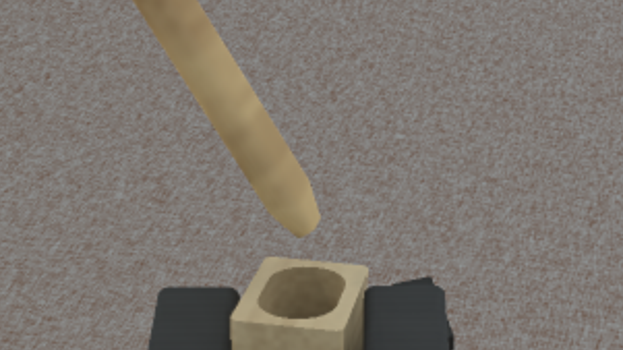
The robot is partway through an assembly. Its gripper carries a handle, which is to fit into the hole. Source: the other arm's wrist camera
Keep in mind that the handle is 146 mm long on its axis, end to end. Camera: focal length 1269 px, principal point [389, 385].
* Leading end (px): [309, 227]
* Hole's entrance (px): [302, 291]
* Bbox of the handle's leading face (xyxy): [297, 217, 320, 238]
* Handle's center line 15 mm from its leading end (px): [232, 106]
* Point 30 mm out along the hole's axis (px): [303, 7]
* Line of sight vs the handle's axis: 78 degrees
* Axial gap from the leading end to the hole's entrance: 5.7 mm
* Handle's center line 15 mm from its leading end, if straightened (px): [310, 90]
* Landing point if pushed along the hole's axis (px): [308, 276]
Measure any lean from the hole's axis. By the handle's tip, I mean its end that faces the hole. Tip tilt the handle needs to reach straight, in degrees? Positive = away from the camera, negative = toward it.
+8°
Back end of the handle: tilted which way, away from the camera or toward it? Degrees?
Away from the camera, 8°
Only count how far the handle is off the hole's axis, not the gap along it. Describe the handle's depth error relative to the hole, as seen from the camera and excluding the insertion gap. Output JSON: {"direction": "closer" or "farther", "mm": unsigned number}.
{"direction": "farther", "mm": 4.0}
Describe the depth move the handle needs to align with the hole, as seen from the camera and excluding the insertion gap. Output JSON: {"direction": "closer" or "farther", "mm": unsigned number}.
{"direction": "closer", "mm": 4.0}
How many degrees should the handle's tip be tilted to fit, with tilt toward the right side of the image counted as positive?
-32°
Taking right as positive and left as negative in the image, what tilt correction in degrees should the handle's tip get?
-32°
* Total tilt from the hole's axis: 33 degrees
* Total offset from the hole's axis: 4.1 mm
